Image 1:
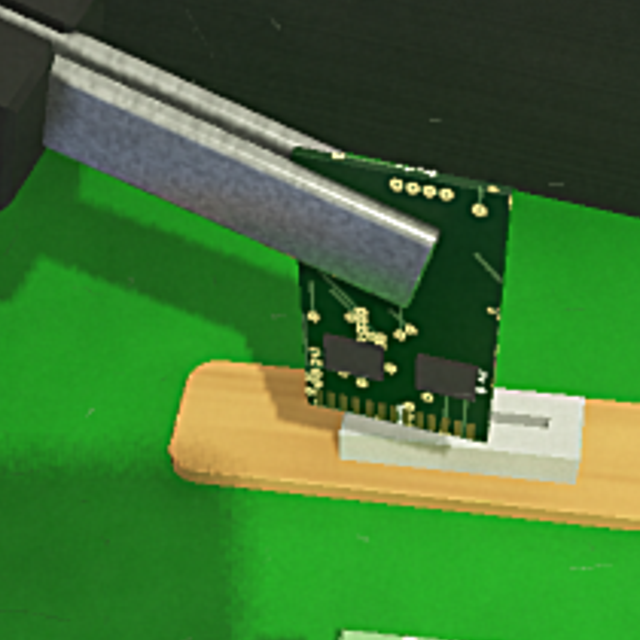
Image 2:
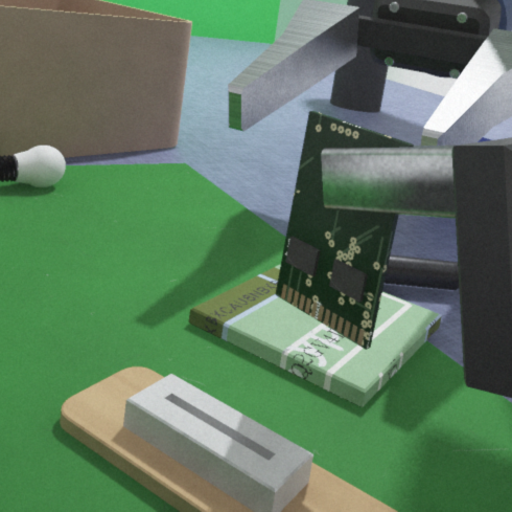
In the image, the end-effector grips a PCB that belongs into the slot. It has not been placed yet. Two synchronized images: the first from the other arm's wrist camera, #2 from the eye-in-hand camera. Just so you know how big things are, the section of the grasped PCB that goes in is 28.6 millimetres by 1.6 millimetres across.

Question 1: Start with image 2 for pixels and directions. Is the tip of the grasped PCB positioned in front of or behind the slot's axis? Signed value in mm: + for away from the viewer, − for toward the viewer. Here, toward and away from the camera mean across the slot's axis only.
13.7
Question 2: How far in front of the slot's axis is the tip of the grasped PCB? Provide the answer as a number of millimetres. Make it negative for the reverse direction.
-13.7
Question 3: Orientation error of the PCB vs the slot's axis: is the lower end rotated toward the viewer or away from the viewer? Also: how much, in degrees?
0°
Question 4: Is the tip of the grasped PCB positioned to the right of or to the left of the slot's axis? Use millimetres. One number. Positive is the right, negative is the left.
19.3
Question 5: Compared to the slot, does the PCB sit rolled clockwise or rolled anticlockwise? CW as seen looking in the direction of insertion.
clockwise
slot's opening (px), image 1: [463, 413]
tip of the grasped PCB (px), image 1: [397, 420]
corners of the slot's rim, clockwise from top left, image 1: [379, 399], [549, 417], [548, 428], [377, 410]
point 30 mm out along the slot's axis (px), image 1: [477, 281]
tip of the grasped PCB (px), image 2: [320, 320]
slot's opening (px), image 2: [217, 424]
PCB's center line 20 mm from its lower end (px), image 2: [336, 240]
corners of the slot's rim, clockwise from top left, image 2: [163, 397], [171, 393], [275, 454], [268, 460]
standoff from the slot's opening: 20.5 mm
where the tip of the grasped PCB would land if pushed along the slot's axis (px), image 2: [306, 399]
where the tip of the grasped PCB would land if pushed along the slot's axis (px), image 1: [393, 505]
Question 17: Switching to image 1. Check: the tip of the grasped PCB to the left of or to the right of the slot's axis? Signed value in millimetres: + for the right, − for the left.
-10.6
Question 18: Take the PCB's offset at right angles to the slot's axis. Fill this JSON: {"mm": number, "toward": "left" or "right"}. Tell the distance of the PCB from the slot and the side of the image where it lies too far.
{"mm": 10.6, "toward": "left"}
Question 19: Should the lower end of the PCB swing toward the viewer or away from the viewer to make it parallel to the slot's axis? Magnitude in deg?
1° toward
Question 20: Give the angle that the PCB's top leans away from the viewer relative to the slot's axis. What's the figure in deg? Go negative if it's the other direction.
-1
